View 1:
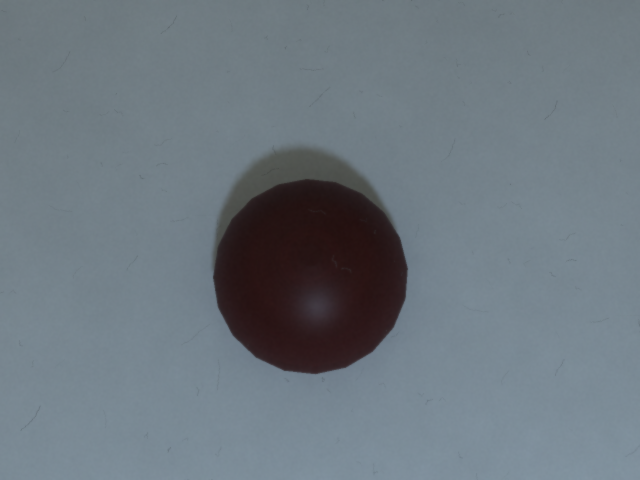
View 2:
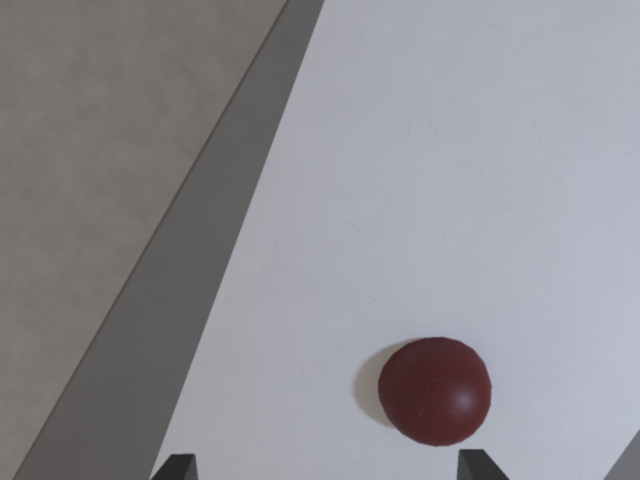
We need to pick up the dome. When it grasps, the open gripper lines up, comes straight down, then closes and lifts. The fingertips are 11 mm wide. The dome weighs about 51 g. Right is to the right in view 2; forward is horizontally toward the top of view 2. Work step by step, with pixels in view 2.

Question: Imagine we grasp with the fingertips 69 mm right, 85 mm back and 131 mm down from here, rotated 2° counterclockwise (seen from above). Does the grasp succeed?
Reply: Open fingertips: (388, 416) and (499, 411)
Their height above the table: 27 mm
Way in: clear.
The fingers overlap it by 8 mm from their tips.
They meet a corner or a slope.
That's too steep for friction to hold.
Answer: No
